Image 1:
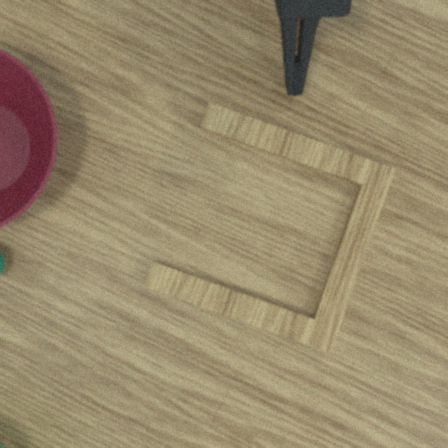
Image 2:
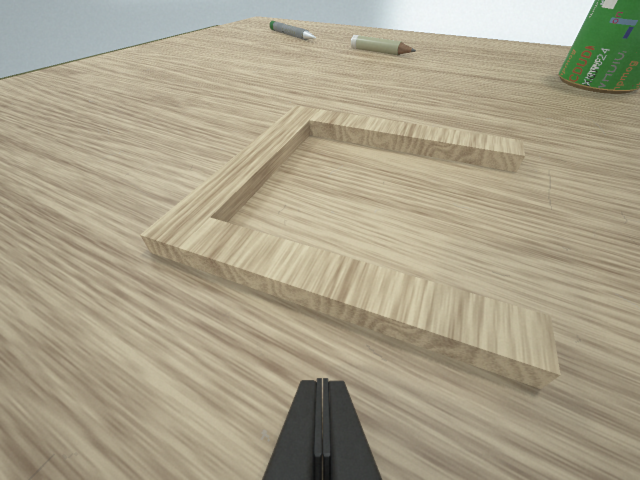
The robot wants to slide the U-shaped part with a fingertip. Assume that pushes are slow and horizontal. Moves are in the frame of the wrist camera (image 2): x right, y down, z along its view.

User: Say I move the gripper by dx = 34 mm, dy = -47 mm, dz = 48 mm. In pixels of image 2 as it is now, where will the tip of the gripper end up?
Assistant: (394, 247)

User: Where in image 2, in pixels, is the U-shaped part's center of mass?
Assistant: (334, 180)

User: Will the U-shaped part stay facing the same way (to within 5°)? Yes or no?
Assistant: No

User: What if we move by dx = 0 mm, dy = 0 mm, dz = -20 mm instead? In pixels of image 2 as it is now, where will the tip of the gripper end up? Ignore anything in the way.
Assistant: (323, 449)

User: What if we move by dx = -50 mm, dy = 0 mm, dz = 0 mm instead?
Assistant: (158, 406)
